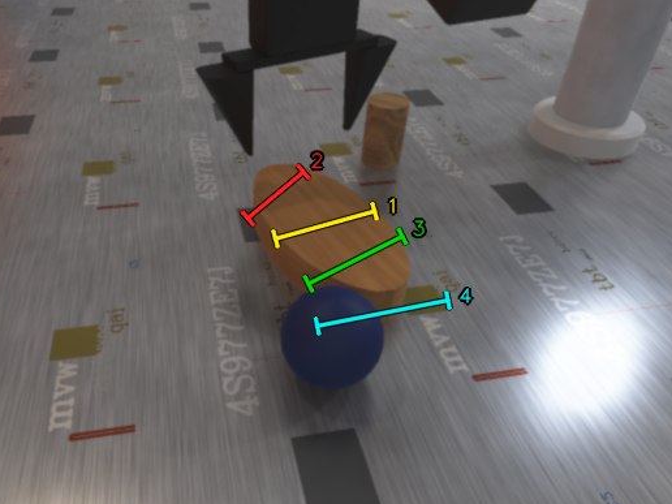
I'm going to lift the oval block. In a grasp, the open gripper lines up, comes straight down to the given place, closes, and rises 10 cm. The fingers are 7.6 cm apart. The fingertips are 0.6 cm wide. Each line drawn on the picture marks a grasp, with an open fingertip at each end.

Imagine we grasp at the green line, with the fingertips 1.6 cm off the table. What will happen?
It's held firmly, and lifts cleanly.
